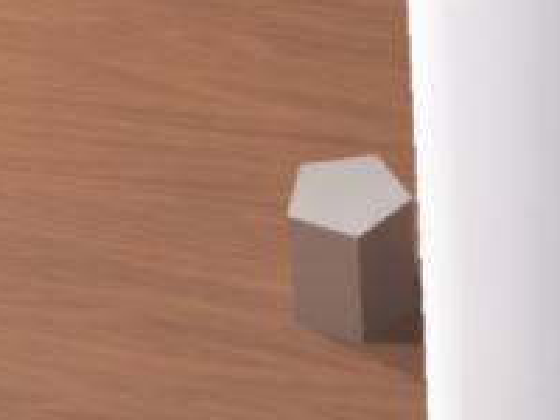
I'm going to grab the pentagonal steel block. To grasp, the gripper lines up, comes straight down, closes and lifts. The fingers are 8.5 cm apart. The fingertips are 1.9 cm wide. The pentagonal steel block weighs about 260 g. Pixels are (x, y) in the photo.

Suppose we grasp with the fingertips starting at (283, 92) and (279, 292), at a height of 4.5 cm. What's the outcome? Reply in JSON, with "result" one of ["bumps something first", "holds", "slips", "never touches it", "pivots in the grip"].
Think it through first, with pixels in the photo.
Way in: clear.
Between the pads: nothing. They close 0.4 cm short of it.
Answer: {"result": "never touches it"}
